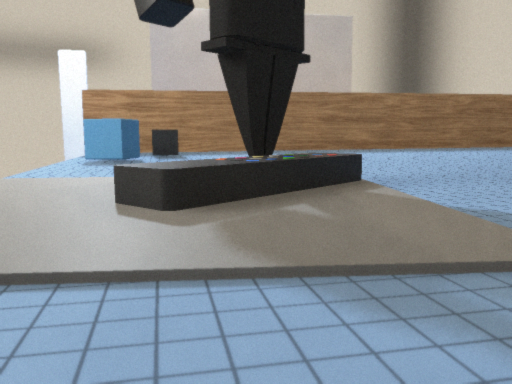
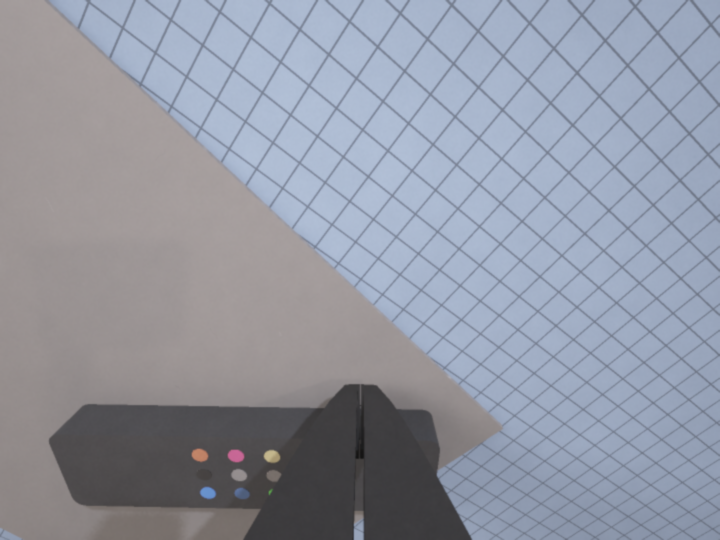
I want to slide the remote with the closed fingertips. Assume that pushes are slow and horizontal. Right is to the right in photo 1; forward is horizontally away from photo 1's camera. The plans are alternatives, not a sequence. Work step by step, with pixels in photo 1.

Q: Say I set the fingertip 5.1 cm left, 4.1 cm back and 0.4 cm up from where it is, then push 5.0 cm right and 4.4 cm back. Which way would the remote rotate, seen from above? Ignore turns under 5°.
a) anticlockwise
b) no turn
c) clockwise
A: Center of mass: (260, 173)
Path: (182, 163) to (260, 168)
Looking along the push, its line passes 1.4 cm right of the center of mass.
Pushing on the right turns it counterclockwise.
Answer: a

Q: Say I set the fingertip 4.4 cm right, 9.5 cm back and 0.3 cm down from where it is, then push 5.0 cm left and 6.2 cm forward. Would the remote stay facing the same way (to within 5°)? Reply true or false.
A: Center of mass: (260, 173)
Path: (345, 183) to (253, 173)
Looking along the push, its line passes 1.8 cm right of the center of mass.
Pushing on the right turns it counterclockwise.
Answer: false

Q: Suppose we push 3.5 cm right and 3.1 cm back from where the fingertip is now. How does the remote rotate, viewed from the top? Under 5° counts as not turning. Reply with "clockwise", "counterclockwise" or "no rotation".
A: Center of mass: (260, 173)
Path: (260, 165) to (314, 168)
Looking along the push, its line passes 5.1 cm left of the center of mass.
Pushing on the left turns it clockwise.
Answer: clockwise
